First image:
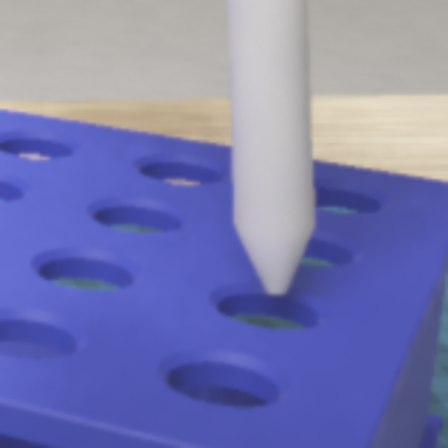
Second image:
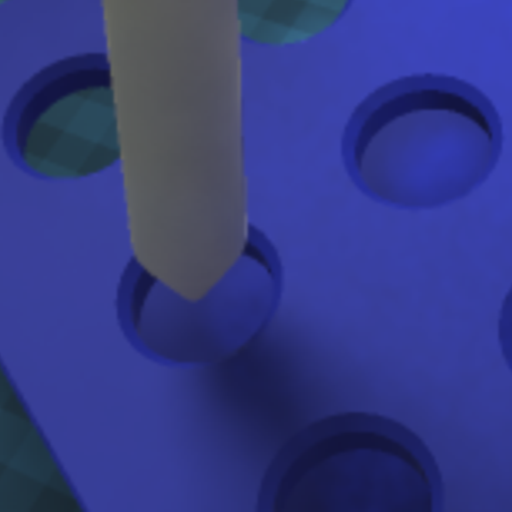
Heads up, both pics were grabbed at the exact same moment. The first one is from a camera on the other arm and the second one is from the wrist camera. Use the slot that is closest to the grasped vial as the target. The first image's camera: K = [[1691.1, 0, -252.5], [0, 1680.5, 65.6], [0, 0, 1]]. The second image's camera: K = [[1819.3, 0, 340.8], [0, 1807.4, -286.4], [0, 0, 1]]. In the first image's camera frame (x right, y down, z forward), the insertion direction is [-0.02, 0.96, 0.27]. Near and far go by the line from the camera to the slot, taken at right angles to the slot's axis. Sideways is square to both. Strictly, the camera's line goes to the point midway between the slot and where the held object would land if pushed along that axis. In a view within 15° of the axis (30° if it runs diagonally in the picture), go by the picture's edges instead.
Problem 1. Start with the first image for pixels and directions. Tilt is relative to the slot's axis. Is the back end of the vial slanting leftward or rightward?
It slants leftward.

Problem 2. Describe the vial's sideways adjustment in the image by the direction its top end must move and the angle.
Right, 7°

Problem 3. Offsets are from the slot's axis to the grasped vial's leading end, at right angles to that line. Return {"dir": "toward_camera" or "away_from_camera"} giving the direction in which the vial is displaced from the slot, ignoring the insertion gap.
{"dir": "away_from_camera"}

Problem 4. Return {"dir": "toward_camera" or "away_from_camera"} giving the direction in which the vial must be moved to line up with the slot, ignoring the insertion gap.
{"dir": "toward_camera"}

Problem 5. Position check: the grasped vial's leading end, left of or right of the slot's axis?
Right

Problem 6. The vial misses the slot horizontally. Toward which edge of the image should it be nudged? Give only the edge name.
left

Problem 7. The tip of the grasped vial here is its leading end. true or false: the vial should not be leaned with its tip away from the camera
false

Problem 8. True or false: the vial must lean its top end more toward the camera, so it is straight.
True
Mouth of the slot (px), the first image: (269, 305)
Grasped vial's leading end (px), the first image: (276, 291)
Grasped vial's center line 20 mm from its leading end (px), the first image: (271, 137)
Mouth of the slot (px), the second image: (199, 289)
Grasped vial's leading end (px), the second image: (193, 288)
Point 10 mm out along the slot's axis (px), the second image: (173, 225)
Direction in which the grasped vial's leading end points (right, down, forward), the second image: [-0.01, 0.75, 0.66]
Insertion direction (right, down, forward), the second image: [0.17, 0.74, 0.65]
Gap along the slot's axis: 1.7 mm
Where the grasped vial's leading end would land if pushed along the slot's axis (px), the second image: (198, 298)
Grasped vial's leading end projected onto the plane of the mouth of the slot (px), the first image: (274, 304)
